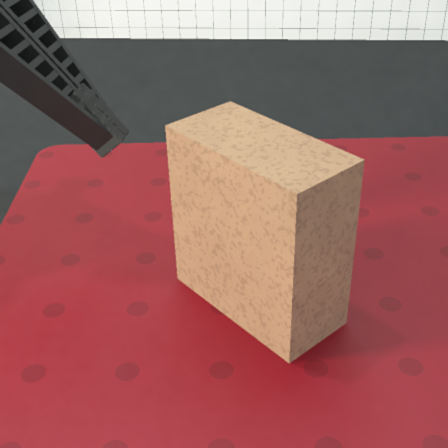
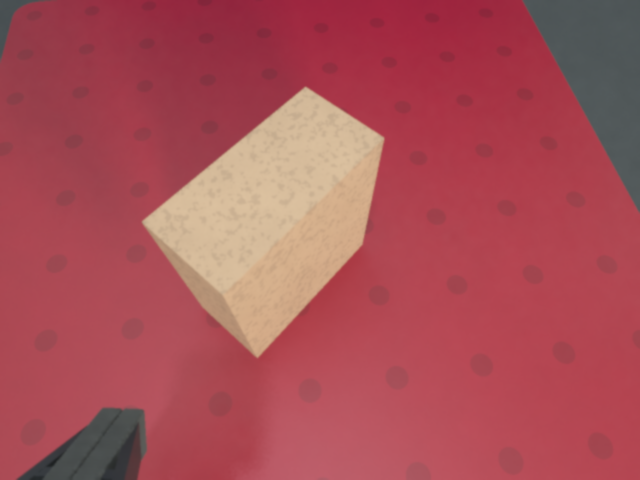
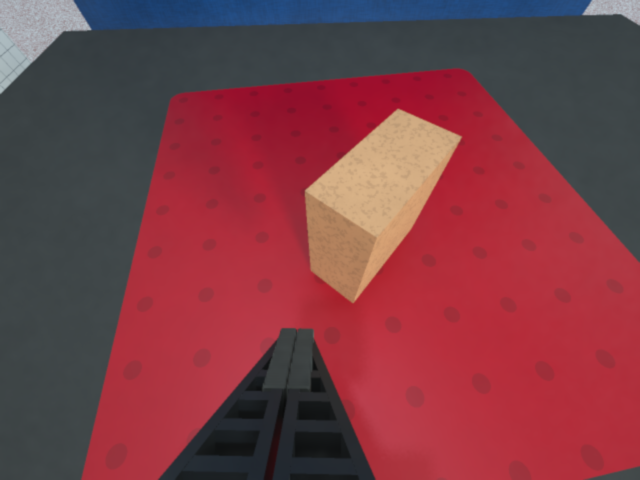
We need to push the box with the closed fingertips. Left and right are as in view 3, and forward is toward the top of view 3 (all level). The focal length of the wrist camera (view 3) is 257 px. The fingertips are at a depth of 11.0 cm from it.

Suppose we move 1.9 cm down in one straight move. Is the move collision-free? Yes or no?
Yes

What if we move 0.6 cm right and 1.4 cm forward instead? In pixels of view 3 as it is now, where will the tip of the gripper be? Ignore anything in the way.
(312, 312)

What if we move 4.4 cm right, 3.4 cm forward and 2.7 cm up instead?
(403, 245)

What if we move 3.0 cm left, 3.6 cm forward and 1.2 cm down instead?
(246, 277)

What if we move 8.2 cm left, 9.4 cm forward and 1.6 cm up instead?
(157, 162)

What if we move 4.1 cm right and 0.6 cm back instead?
(396, 361)

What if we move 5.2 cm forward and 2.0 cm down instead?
(303, 258)

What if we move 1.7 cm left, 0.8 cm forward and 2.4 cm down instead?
(269, 336)
